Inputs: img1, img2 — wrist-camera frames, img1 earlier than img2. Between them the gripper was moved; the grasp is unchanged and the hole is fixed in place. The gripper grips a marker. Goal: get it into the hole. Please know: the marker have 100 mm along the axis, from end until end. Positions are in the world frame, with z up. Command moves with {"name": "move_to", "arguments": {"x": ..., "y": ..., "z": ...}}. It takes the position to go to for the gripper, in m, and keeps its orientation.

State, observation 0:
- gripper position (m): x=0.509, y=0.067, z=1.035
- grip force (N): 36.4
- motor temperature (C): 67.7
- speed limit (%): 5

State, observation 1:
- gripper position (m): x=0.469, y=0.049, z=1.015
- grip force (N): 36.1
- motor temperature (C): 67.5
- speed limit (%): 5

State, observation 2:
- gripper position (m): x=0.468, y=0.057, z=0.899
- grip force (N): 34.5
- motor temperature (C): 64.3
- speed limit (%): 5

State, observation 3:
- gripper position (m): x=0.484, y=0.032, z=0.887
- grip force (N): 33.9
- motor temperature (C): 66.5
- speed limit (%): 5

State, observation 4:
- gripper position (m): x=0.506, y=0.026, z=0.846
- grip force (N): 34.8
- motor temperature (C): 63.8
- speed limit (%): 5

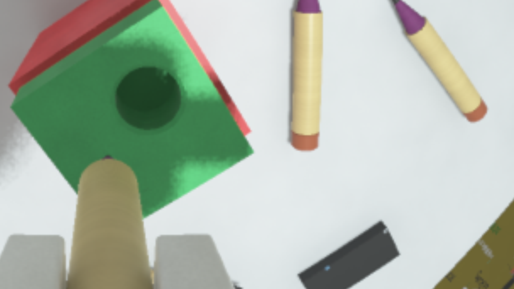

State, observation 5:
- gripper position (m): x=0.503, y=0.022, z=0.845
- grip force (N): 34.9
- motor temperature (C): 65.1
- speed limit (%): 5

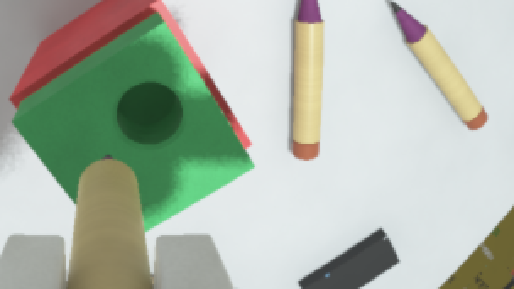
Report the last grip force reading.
34.9 N
